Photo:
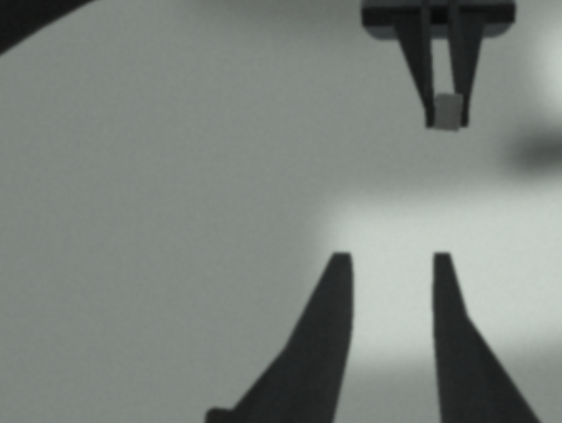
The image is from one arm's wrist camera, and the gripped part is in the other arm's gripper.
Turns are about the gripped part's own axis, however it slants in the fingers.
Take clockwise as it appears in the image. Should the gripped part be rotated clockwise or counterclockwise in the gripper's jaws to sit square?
Counterclockwise

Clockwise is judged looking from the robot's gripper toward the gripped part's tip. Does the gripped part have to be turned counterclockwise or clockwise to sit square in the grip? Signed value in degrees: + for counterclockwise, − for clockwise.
-6.2
